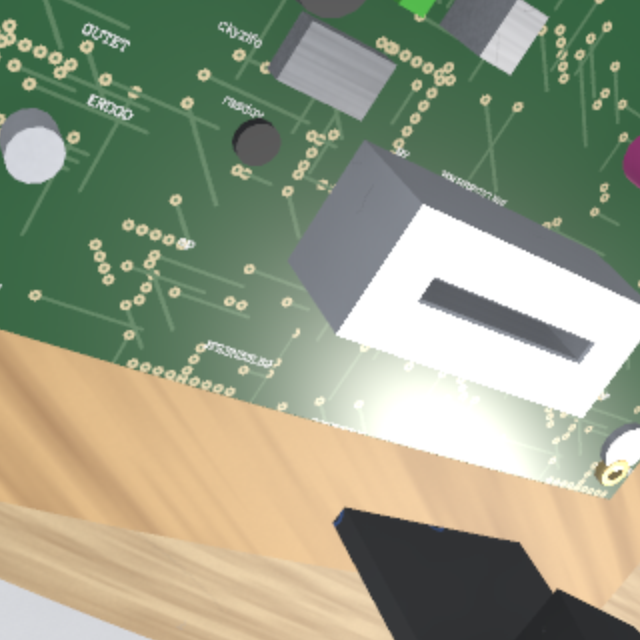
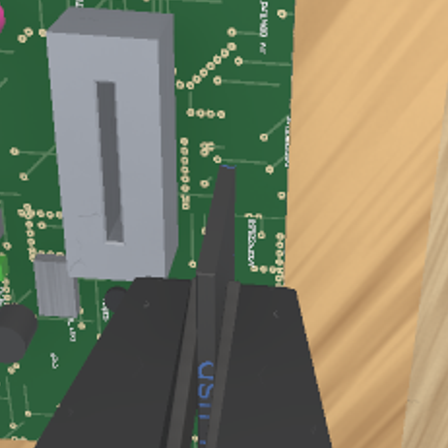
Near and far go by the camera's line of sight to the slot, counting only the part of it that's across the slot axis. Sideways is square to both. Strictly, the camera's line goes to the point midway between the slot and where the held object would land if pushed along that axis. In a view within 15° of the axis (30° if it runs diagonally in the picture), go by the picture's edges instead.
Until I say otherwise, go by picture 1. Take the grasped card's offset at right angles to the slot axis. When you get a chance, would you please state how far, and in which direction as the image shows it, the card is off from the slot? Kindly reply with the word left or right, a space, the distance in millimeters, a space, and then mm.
left 19.1 mm
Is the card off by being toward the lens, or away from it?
Away from the lens, 3.3 mm.
